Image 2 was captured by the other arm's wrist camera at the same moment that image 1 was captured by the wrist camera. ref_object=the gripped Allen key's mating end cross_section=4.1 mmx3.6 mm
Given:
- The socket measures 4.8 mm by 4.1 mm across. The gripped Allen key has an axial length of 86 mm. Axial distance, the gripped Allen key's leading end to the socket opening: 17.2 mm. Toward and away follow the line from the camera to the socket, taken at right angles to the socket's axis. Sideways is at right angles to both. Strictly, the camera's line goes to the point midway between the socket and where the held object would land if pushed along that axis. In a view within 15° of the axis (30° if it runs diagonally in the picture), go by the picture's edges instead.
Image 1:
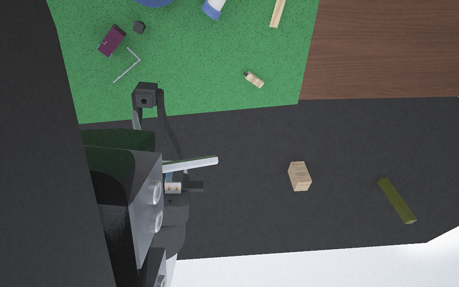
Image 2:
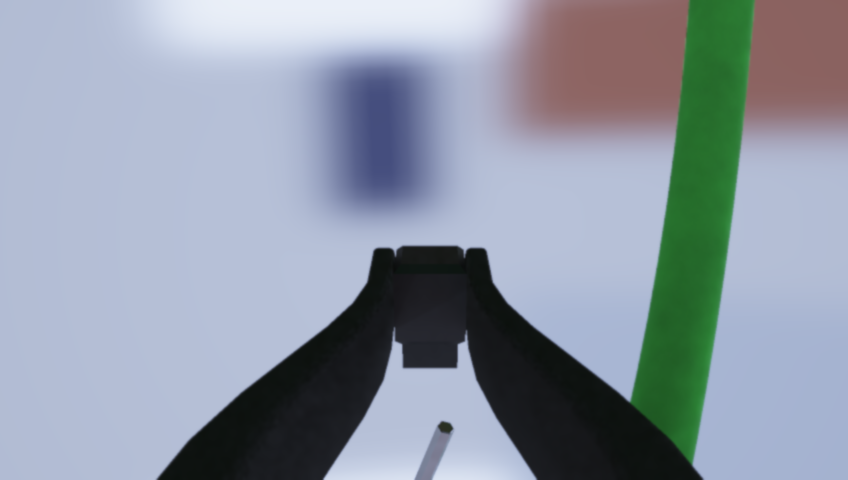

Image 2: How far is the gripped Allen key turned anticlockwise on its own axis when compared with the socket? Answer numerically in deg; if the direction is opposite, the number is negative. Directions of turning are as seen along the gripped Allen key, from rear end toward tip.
1
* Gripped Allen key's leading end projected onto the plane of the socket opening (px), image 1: (139, 102)
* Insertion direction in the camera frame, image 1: [-0.13, -0.60, 0.79]
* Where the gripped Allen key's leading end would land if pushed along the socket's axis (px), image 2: (446, 359)
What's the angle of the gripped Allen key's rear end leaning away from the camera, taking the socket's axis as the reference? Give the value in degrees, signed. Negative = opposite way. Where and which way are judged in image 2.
13
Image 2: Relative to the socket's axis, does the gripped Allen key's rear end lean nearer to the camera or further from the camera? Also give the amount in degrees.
Further, 13°
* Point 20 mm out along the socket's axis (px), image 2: (430, 434)
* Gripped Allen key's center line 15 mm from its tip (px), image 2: (427, 469)
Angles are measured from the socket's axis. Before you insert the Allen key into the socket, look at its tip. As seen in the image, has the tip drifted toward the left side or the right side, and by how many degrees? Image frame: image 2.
The right side, 17 degrees
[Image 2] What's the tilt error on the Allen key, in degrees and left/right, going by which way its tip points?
17° right
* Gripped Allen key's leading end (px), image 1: (134, 112)
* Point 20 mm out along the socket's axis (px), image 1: (138, 113)
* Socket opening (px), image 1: (144, 101)
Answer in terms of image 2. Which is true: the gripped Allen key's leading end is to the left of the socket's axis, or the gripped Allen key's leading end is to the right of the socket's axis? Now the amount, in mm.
Right, 4 mm
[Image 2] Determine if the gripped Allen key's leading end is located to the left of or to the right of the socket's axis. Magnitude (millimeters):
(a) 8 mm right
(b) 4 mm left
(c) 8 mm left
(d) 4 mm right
d
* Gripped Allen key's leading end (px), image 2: (446, 426)
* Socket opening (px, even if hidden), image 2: (430, 356)
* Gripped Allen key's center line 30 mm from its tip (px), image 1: (136, 126)
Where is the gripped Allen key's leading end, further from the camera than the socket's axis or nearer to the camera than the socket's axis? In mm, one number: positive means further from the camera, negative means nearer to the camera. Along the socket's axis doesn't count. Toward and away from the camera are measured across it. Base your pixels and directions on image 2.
-1
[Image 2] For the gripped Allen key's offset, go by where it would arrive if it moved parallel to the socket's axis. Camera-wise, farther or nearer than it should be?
Nearer
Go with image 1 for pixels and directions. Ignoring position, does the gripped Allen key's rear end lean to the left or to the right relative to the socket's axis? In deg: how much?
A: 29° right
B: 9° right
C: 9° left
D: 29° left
B
